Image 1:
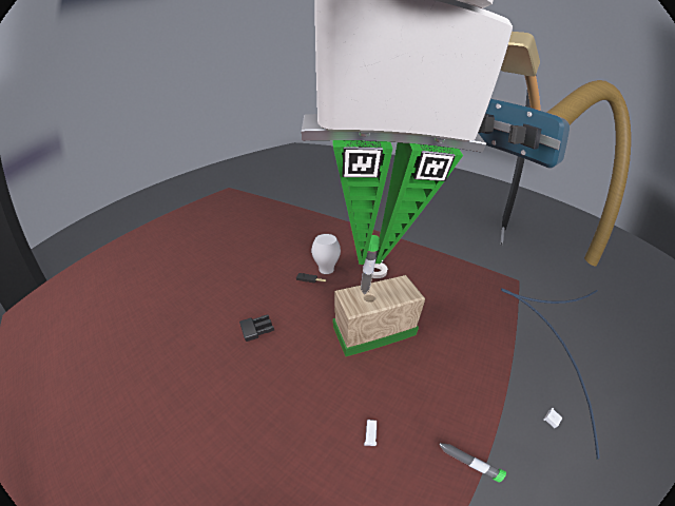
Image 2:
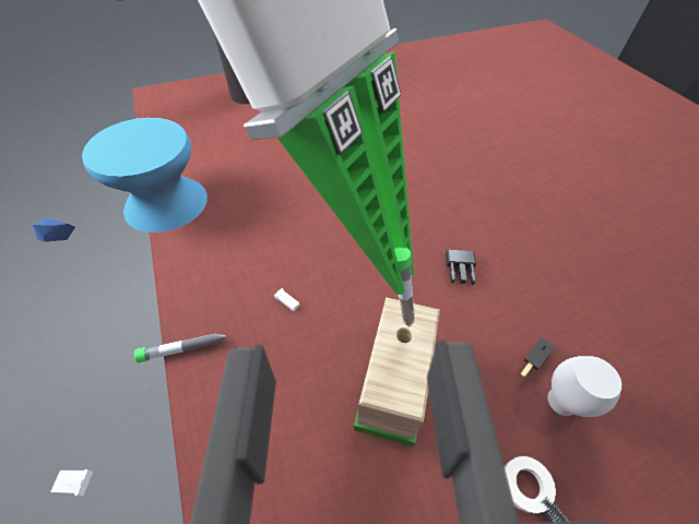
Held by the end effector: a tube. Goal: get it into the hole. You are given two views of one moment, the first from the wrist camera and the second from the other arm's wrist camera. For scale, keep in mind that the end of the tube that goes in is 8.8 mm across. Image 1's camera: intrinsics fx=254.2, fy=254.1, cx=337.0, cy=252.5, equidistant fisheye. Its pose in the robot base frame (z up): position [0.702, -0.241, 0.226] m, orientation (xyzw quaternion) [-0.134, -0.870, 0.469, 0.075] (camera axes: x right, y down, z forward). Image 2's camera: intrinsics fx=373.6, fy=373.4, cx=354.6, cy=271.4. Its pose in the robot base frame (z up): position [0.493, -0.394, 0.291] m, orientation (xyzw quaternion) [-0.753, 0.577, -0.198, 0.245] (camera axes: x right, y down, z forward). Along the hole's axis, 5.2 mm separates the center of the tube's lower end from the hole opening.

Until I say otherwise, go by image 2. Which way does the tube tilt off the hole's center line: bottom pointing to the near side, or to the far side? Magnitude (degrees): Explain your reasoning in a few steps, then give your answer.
Bottom at [409, 325]
50 mm back along its center line: [403, 277]
If it were straight, that would be at [421, 284]
The difference has a component of 3.1 px to the far side
At about 1.38 px/mm, that's 3.1 / 1.38 = 2.2 mm
Its rear end leans asin(2.2 / 50) = 3° that way, so its bottom points to the near side
Answer: near side, 3 degrees

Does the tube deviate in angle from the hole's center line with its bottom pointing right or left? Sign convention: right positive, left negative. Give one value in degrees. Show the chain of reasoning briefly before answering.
Bottom at [409, 325]
50 mm back along its center line: [403, 277]
If it were straight, that would be at [421, 284]
The difference has a component of 18.7 px left
At about 1.73 px/mm, that's 18.7 / 1.73 = 10.8 mm
Its rear end leans asin(10.8 / 50) = 12° that way, so its bottom points right
Answer: 12

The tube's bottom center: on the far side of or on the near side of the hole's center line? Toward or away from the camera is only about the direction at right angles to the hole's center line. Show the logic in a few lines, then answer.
Image 2: bottom at [409, 325], hole at [404, 335]
Image 1: bottom at [364, 293], hole at [369, 297]
Let g be the gap along the axis, d the offset away from image 2's camera, and s the offset to the right in image 2
s ≈ 1.4 mm
In image 2 it looks 7.1 mm out along the axis: 0.47 g + 0.88 d - 0.01 s = 7.1
In image 1 it looks 3.2 mm out along the axis: 0.73 g - 0.28 d + 0.62 s = 3.2
Solving: g = 5.2 mm, d = 5.3 mm
Answer: far side

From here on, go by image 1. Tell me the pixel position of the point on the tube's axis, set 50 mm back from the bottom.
[370, 257]

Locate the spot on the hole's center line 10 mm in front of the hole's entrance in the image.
[370, 289]

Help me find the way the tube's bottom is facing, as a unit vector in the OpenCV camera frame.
[-0.02, 0.69, 0.72]

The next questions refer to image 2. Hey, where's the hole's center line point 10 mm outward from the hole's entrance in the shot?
[406, 328]

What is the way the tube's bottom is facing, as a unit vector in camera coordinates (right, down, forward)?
[0.18, 0.67, 0.72]

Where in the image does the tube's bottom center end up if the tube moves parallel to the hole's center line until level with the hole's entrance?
[408, 329]

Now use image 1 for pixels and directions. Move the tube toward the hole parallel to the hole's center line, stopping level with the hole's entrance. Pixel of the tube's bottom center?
[363, 297]
